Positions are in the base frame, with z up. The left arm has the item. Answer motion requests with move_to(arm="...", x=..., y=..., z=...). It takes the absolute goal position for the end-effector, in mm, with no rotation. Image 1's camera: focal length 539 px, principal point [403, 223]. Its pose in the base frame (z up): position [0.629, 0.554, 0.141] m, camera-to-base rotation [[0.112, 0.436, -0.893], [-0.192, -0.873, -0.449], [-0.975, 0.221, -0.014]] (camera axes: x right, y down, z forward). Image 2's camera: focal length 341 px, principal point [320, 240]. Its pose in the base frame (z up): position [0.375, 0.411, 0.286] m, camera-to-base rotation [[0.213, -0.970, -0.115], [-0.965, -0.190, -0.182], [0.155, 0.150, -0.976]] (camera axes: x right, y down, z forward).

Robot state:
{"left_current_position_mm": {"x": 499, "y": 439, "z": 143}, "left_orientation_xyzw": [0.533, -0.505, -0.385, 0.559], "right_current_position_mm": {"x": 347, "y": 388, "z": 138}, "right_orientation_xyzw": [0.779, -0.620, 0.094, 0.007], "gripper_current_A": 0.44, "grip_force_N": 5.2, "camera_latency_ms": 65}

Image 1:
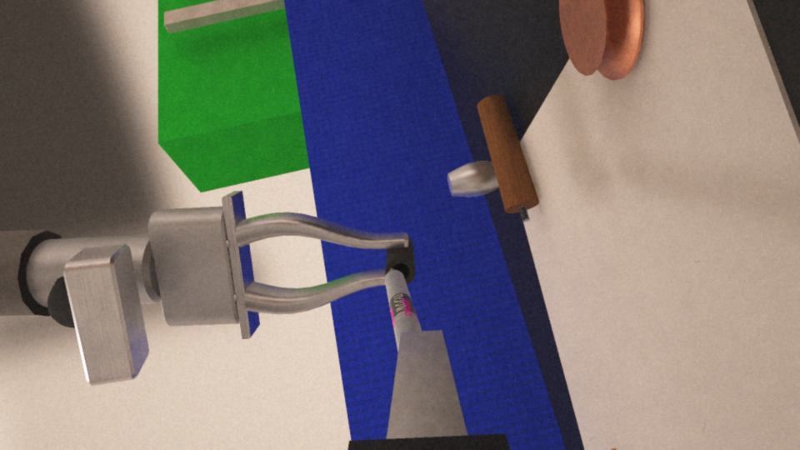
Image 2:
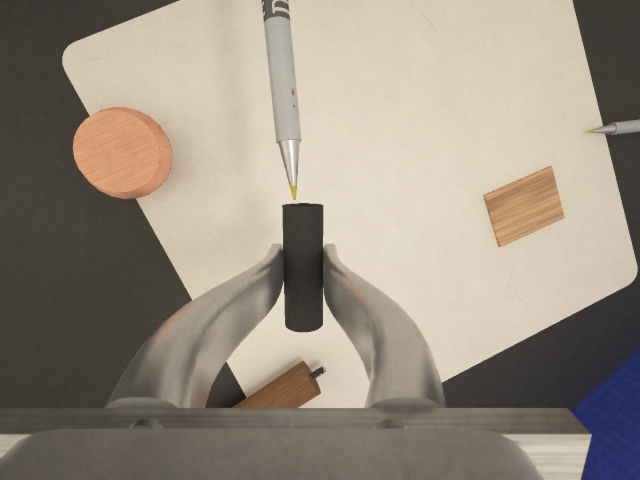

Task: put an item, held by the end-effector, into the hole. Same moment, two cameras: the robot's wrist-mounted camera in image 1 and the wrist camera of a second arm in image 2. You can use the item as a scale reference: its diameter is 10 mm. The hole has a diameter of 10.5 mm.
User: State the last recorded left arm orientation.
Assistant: [0.533, -0.505, -0.385, 0.559]

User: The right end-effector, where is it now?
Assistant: {"x": 347, "y": 388, "z": 138}

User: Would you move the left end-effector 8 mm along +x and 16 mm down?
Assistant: move_to(arm="left", x=507, y=439, z=127)
